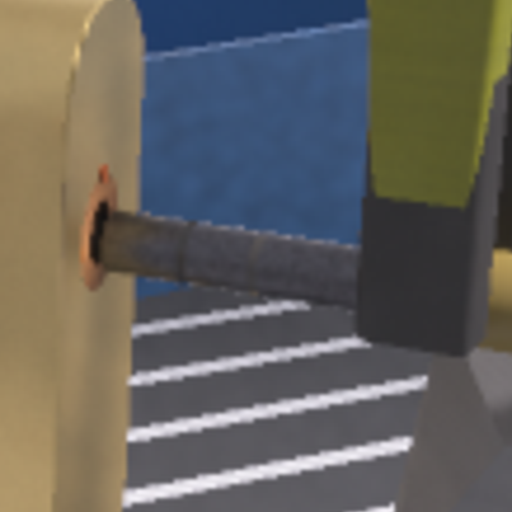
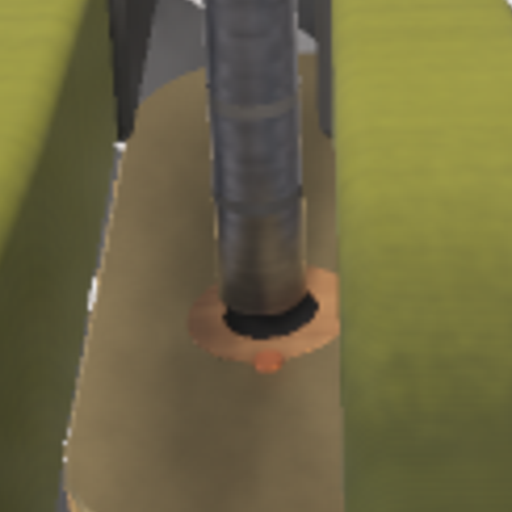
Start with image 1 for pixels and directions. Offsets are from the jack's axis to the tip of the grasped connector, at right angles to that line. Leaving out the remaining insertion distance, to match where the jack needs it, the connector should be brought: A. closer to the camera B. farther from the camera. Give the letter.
A
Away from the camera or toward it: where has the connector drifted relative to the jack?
Away from it
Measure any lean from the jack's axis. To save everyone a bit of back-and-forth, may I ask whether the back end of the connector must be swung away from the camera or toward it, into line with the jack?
Away
